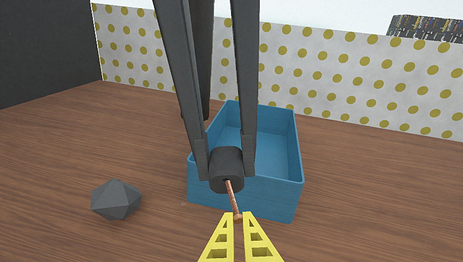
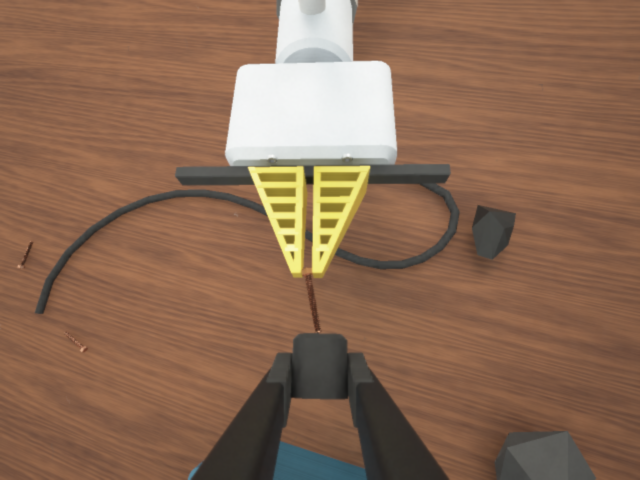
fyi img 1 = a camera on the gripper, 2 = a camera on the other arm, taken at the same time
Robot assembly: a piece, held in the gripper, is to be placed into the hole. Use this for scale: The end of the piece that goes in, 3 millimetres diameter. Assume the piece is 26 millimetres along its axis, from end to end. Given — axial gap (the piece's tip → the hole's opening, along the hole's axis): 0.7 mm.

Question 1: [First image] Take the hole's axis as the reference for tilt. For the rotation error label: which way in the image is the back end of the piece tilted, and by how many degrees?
Right, 11°
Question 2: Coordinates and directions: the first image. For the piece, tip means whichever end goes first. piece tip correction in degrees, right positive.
11
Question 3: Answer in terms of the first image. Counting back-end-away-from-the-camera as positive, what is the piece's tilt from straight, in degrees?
-4 degrees
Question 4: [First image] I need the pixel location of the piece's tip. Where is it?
(227, 181)
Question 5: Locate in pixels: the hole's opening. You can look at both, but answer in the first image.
(225, 180)
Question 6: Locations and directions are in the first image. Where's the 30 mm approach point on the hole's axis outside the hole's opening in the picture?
(225, 230)
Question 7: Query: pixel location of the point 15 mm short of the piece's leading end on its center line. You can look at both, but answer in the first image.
(233, 202)
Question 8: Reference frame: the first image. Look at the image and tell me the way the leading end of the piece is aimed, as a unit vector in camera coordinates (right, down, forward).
[-0.21, -0.56, 0.80]
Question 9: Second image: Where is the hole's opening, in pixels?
(320, 334)
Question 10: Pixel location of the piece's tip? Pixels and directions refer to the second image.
(318, 332)
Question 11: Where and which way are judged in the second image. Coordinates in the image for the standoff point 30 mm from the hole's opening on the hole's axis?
(322, 262)
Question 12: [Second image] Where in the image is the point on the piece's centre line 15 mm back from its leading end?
(311, 295)
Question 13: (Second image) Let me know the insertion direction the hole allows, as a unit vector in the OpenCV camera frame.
[-0.02, 0.93, -0.37]
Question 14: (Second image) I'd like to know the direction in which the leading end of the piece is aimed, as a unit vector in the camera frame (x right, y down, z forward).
[0.18, 0.93, -0.32]
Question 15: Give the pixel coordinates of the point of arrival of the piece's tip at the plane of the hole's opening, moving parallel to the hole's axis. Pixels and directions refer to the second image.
(318, 334)
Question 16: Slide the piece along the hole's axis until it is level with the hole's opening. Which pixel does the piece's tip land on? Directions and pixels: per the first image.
(227, 180)
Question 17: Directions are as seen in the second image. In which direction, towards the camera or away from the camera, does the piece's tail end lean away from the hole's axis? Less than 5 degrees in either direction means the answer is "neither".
neither
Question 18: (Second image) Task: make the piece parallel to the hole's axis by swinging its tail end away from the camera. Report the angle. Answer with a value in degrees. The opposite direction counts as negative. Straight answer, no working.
3
